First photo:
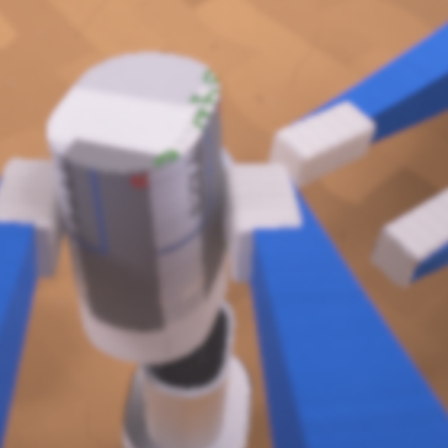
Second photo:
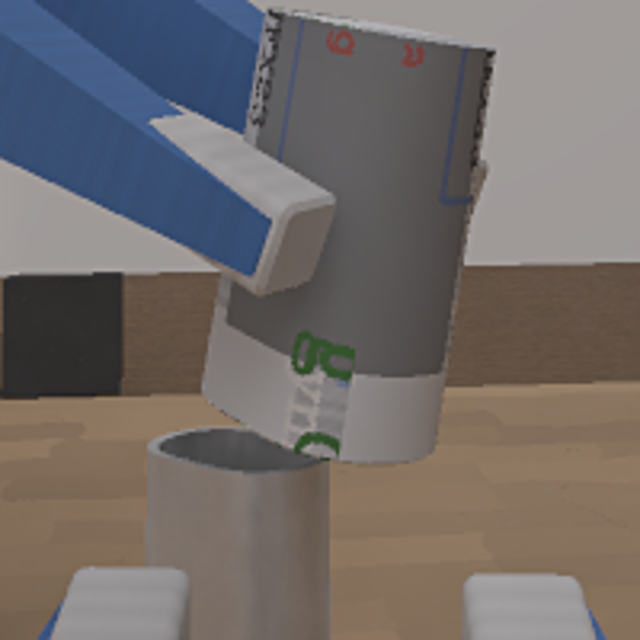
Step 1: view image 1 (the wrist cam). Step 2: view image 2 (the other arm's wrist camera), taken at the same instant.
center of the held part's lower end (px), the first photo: (156, 300)
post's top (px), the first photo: (189, 341)
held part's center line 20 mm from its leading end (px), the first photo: (144, 194)
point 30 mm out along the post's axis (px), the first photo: (191, 212)
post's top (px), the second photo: (237, 449)
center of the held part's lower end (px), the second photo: (316, 418)
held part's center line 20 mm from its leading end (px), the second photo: (354, 180)
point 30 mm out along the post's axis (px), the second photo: (238, 86)
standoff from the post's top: 2.2 mm
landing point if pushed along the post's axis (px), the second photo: (316, 446)
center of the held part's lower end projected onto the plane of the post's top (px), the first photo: (157, 308)
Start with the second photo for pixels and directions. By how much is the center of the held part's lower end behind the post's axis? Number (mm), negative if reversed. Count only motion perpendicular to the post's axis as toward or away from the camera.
+0.4
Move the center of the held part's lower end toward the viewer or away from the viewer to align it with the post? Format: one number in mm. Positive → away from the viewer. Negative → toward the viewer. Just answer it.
-0.4
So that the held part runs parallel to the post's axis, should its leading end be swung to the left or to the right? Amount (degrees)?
right, 10 degrees
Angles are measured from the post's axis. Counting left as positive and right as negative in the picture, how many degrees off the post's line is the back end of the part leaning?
-10°
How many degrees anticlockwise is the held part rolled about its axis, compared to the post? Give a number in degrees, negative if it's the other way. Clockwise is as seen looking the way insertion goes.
-11
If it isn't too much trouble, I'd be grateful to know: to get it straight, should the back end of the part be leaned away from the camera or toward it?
Away
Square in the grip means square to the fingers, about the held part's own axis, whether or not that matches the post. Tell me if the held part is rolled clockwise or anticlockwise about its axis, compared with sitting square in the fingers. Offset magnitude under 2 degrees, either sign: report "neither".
clockwise
